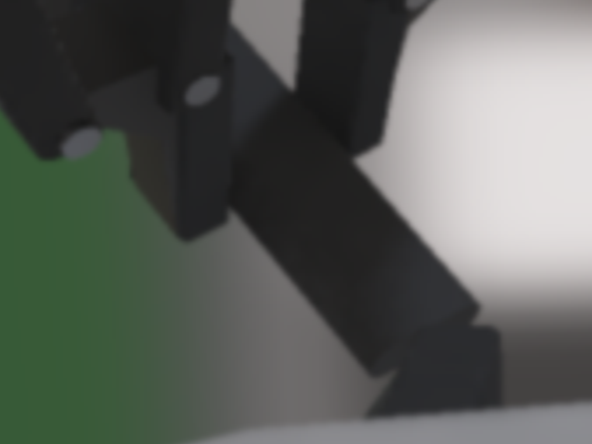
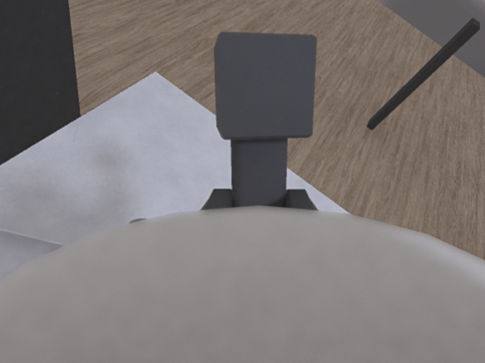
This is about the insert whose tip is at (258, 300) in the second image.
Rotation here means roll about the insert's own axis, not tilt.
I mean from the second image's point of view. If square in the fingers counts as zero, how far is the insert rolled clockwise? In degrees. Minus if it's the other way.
-11
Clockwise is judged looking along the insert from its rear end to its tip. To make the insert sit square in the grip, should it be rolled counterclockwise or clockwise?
Clockwise
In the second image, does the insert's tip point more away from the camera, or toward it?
Away
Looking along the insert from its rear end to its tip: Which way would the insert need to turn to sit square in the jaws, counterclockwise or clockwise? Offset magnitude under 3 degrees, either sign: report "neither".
Clockwise
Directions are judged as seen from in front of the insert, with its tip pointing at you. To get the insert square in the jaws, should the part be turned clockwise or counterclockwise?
Counterclockwise
